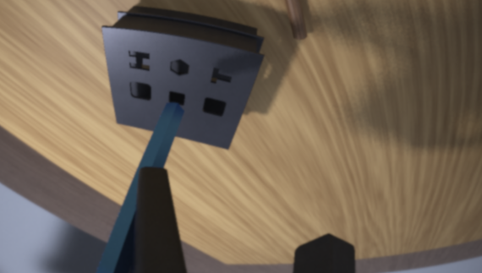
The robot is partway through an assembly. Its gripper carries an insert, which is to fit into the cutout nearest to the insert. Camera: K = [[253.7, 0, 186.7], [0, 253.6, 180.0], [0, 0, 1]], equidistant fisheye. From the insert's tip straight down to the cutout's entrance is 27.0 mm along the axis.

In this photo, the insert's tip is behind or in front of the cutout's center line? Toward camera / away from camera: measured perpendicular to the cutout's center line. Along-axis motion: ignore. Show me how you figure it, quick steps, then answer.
Tip at [173, 110], cutout at [179, 68]
Gap along the axis ≈ 27.0 mm
Pushed straight in, it lands at [187, 75]
Its miss has a component of 3.8 px away from the viewer
Scale that way ≈ 1.51 px/mm
Offset = 3.8 / 1.51 = 2.5 mm
So: behind

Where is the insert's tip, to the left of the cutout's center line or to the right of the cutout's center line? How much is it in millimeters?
5.2 mm right

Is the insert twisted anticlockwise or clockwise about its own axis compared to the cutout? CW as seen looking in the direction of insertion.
clockwise

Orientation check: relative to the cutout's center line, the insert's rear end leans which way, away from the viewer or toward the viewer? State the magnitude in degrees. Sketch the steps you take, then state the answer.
If it were straight, the insert would be seen about 47° from end-on
It's seen about 42° from end-on
Its rear end leans 47 - 42 = 5° toward the viewer, so its tip points away from the viewer
So: 5 degrees toward

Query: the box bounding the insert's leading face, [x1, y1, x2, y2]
[163, 102, 184, 117]

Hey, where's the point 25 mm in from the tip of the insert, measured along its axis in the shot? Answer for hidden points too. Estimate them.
[157, 151]

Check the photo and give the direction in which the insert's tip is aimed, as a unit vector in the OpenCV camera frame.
[0.22, -0.80, 0.56]

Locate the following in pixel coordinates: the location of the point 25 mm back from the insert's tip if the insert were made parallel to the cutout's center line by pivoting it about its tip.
[157, 154]
